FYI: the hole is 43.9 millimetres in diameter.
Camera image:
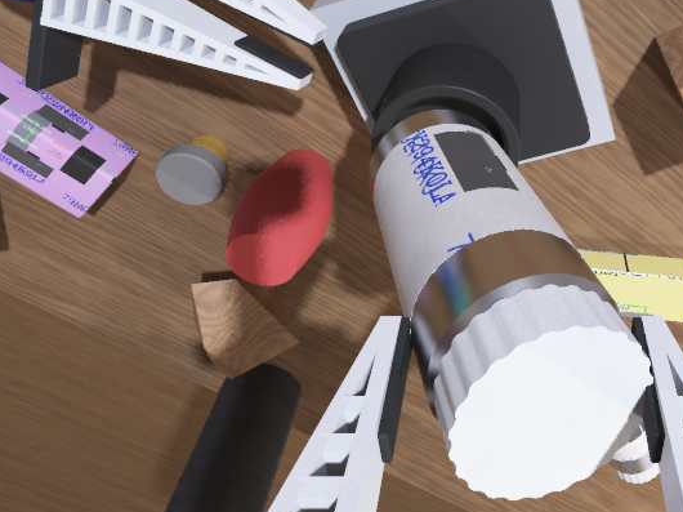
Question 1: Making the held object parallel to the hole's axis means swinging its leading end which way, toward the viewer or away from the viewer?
Toward

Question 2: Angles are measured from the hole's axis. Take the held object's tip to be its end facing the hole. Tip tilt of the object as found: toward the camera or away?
As found, the tip is tilted 12° away from the camera.

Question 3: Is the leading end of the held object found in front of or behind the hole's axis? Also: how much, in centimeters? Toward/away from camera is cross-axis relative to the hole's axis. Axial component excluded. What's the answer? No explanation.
In front, 1.39 cm

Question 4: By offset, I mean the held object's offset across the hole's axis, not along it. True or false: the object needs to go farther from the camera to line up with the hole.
True

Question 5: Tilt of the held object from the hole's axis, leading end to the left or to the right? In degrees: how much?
Left, 17 degrees

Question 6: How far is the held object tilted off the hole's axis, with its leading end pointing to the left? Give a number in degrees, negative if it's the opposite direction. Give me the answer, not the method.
17
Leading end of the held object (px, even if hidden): (434, 168)
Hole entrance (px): (445, 151)
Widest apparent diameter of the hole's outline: 117 px
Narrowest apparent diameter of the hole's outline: 96 px
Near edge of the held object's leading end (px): (441, 113)
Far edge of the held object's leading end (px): (428, 220)
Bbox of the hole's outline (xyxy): [387, 101, 503, 198]
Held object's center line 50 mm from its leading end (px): (476, 255)
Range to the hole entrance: 24.3 cm
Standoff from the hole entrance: 3.05 cm
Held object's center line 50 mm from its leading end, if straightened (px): (411, 282)
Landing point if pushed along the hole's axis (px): (444, 119)
